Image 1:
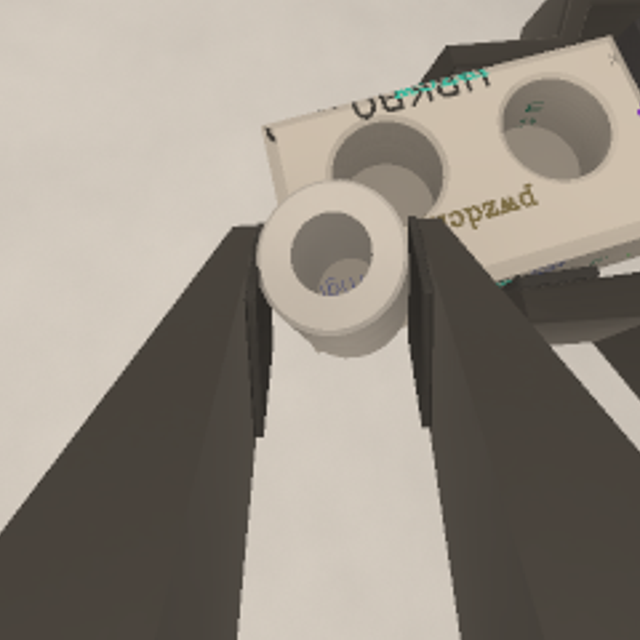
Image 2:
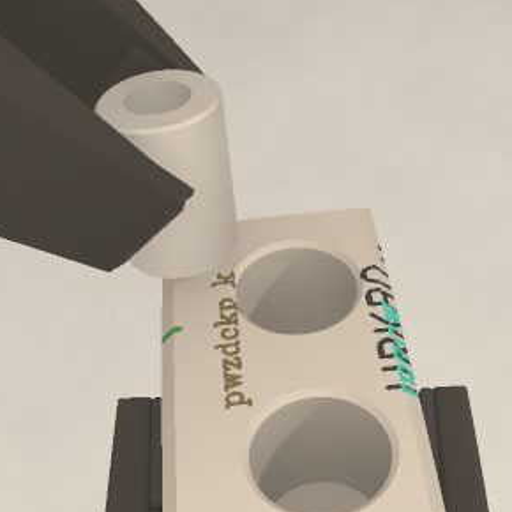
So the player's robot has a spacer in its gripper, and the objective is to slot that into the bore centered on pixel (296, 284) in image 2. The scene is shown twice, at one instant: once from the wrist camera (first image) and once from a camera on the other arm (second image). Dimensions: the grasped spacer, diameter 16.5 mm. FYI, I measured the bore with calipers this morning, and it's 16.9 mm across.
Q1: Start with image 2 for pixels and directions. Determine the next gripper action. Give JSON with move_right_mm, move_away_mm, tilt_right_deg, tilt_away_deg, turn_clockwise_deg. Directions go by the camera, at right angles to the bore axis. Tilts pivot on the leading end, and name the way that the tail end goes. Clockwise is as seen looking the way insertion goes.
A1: {"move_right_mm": 15.1, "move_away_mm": -10.2, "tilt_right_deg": -1, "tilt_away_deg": -3, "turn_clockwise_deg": 0}
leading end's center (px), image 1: (350, 291)
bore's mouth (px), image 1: (387, 171)
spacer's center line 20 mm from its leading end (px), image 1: (335, 260)
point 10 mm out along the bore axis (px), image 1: (388, 147)
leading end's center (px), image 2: (181, 240)
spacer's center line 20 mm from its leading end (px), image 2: (161, 122)
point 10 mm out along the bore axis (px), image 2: (292, 229)
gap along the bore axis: 2 mm
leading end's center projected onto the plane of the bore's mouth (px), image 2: (183, 250)
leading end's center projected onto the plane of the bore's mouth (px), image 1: (350, 294)
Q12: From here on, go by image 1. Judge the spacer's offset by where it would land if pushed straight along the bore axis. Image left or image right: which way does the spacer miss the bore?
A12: Image left
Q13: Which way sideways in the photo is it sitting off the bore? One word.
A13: left
